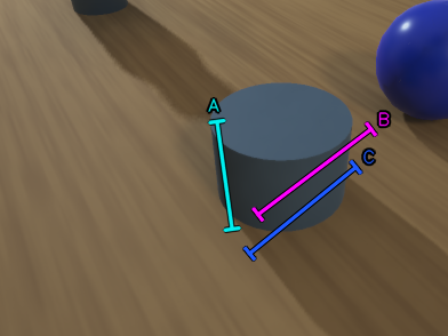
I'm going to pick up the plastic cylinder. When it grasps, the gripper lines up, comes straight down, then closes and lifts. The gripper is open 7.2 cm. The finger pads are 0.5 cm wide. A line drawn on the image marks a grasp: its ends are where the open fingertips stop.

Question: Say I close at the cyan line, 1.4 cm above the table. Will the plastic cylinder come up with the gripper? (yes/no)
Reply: no
